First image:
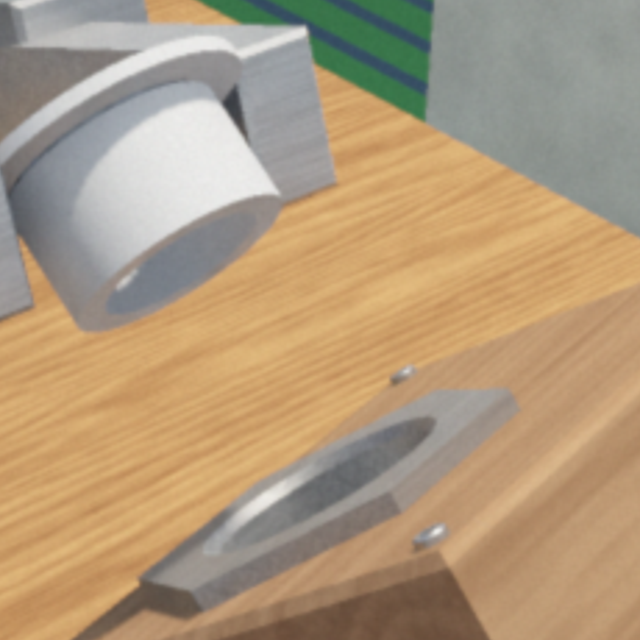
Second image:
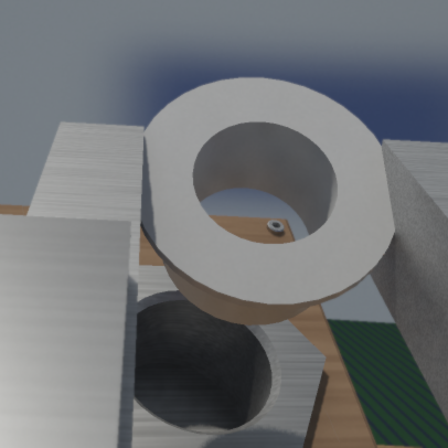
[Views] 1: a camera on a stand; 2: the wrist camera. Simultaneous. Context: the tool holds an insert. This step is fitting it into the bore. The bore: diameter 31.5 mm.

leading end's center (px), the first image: (181, 264)
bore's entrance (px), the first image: (319, 485)
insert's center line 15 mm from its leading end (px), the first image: (118, 166)
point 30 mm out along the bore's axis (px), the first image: (202, 281)
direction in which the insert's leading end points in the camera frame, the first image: [0.54, 0.83, -0.12]
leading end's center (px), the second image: (247, 242)
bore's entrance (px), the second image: (197, 356)
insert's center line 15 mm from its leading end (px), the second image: (260, 196)
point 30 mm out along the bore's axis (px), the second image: (237, 250)
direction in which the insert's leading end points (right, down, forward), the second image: [-0.05, 0.59, 0.80]
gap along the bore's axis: 33.2 mm
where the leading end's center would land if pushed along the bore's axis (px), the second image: (201, 361)
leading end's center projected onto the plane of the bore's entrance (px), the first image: (310, 489)
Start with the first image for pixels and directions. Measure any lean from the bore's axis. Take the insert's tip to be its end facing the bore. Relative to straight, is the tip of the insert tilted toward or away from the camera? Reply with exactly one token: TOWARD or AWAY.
TOWARD
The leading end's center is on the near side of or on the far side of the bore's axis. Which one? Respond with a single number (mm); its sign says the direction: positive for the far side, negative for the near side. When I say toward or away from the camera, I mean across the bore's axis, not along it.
0.5
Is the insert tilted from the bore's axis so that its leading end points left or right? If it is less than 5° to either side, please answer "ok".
ok
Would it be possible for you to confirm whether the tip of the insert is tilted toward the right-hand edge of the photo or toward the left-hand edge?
It is tilted toward the right-hand edge.
